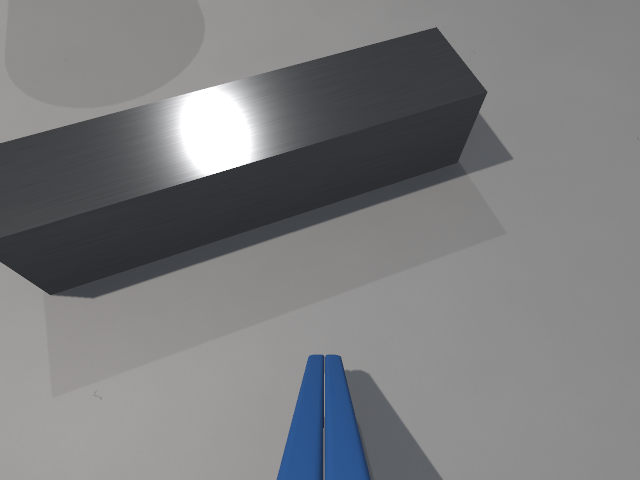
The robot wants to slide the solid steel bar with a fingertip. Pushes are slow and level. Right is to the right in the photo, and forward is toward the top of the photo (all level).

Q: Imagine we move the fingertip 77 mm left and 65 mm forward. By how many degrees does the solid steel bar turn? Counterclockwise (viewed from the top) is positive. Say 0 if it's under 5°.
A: -27

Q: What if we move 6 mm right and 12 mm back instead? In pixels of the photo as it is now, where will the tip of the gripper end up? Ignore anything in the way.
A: (349, 421)

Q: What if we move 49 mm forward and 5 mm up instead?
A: (323, 192)

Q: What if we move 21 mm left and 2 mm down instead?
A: (241, 370)
